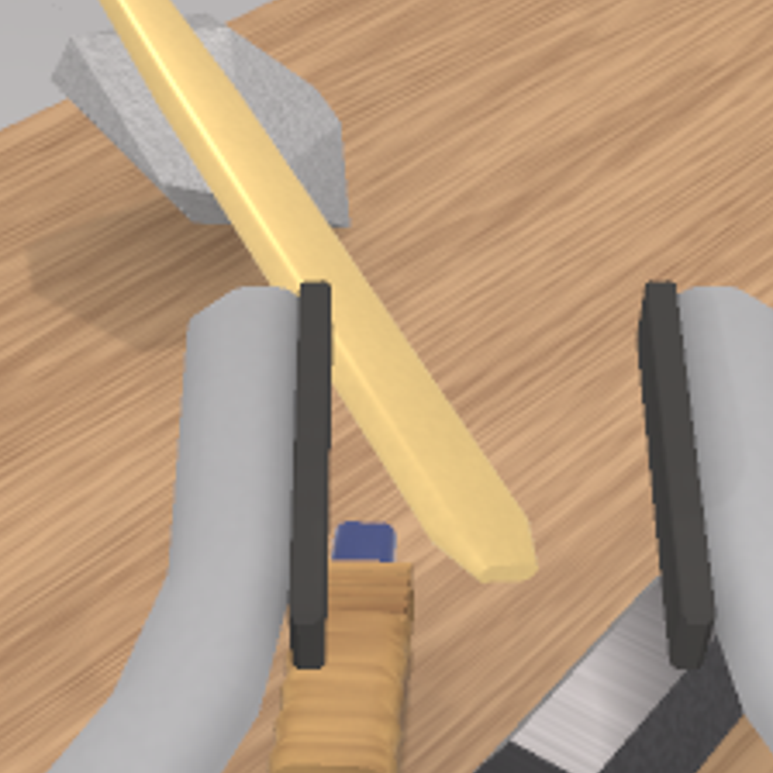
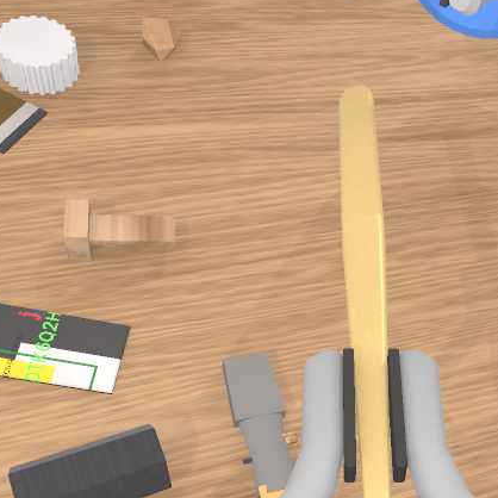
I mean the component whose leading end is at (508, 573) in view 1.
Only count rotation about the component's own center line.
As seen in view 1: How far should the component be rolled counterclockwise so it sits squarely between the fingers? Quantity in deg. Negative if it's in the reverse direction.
13.1
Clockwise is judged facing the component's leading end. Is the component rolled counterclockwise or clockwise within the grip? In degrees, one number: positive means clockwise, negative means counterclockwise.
13.1
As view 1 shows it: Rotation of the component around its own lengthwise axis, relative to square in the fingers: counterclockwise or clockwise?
Clockwise
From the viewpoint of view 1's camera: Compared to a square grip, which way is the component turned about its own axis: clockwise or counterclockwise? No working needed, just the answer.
Clockwise
